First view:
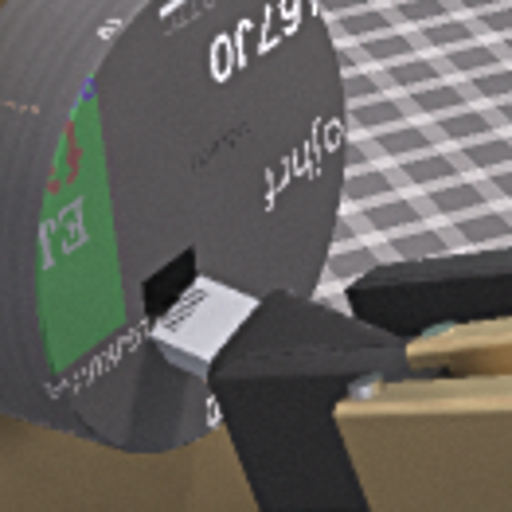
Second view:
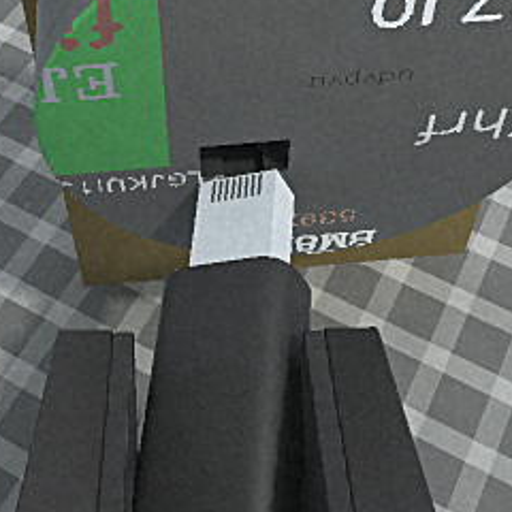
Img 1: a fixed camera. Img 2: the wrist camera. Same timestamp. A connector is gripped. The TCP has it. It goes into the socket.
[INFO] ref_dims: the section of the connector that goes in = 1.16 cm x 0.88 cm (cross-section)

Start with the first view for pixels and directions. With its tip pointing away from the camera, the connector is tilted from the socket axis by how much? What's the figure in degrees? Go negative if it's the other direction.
+10
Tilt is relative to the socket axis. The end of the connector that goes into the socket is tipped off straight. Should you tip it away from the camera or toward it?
toward
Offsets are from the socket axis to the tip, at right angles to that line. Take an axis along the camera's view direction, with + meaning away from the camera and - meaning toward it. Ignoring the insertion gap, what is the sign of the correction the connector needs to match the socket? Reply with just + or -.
-
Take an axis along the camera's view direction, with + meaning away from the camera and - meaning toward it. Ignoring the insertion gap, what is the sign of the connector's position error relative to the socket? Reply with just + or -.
+
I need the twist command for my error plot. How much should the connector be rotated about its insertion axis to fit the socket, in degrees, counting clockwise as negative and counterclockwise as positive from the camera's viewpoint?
-24°
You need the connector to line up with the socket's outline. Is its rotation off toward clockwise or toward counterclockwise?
It's off toward counterclockwise.
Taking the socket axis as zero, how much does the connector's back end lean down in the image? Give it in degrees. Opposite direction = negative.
+6
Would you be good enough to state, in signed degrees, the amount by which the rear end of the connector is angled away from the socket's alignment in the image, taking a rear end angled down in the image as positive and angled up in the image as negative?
+6°
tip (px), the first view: [183, 318]
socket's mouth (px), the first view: [170, 285]
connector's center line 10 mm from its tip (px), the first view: [230, 339]
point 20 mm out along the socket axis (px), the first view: [285, 317]
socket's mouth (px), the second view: [244, 158]
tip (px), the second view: [247, 187]
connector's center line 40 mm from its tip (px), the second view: [219, 477]
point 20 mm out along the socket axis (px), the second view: [262, 290]
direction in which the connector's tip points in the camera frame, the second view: [0.11, -0.73, 0.68]
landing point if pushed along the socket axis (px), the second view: [246, 179]
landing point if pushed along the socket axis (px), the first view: [175, 316]
